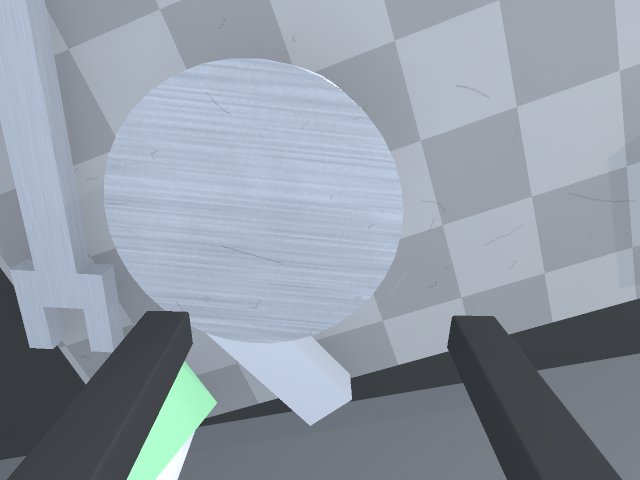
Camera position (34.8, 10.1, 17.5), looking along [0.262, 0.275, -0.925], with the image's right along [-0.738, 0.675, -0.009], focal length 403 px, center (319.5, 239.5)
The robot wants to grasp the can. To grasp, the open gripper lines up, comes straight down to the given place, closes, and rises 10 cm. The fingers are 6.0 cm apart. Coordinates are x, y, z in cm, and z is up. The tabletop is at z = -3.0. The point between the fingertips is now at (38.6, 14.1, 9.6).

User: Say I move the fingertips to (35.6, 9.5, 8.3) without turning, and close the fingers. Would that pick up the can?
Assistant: No.

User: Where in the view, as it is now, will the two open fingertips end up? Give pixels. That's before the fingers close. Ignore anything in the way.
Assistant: (138, 80) and (420, 83)
